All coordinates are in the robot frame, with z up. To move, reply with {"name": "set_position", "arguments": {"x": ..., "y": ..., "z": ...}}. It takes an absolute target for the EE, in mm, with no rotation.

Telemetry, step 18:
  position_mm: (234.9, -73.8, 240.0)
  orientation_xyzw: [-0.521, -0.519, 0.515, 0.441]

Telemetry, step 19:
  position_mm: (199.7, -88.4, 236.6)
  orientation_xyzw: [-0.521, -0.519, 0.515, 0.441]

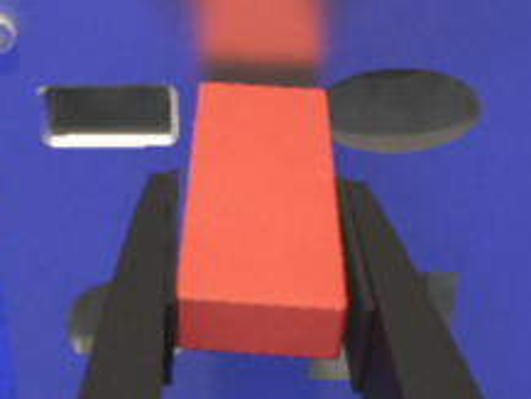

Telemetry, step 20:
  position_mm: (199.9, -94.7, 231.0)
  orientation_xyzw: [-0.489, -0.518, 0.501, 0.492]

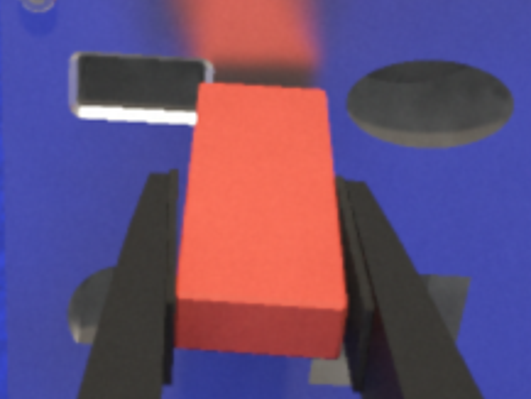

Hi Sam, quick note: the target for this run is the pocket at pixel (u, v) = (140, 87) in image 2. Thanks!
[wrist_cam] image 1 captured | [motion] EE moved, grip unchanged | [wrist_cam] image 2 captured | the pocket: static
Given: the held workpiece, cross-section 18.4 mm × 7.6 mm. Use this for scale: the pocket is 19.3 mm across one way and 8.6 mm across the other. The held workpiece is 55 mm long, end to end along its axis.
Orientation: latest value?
[-0.489, -0.518, 0.501, 0.492]
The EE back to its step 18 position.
{"name": "set_position", "arguments": {"x": 234.9, "y": -73.8, "z": 240.0}}
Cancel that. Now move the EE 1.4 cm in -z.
{"name": "set_position", "arguments": {"x": 199.9, "y": -94.7, "z": 217.0}}
